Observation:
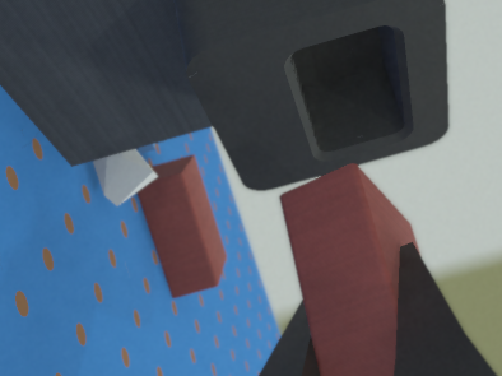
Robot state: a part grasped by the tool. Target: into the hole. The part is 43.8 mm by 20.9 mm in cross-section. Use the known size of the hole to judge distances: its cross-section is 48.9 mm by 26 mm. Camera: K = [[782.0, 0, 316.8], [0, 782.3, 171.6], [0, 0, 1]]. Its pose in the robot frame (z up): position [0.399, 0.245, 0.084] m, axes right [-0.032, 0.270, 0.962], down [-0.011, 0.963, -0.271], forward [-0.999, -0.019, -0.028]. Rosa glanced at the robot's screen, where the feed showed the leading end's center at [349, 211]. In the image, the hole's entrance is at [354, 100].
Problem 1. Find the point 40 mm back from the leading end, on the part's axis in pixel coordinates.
[390, 357]
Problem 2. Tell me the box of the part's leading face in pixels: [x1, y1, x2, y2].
[276, 161, 412, 252]
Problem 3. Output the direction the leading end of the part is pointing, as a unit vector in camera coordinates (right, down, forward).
[-0.22, -0.83, 0.51]
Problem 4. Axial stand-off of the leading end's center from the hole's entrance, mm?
25.3 mm
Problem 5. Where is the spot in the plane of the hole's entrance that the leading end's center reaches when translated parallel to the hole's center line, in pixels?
[327, 132]
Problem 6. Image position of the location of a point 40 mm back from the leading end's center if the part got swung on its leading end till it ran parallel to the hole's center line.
[390, 357]
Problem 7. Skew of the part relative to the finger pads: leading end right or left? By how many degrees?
0.0°
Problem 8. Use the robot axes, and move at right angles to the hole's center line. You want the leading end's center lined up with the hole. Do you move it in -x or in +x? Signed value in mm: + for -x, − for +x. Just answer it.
-9.9
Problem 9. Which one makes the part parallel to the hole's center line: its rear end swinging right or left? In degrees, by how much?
0.0°
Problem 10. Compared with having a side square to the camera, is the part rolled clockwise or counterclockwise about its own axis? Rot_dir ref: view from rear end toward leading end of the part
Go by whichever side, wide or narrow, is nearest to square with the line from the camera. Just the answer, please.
counterclockwise
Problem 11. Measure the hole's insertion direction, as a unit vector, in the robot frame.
[-0.50, -0.87, 0.00]
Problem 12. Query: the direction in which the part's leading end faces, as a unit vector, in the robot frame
[-0.50, -0.87, 0.00]
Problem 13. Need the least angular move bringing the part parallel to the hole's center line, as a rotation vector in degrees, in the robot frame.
[0, 0, 0]
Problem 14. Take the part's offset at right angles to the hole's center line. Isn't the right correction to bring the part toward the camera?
Yes
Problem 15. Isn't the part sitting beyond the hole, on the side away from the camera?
Yes
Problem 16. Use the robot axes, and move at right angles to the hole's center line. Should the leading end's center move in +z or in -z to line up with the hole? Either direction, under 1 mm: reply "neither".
+z
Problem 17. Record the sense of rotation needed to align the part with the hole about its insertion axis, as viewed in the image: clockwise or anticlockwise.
clockwise
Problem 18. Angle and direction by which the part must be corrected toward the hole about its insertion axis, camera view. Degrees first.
15.3° clockwise
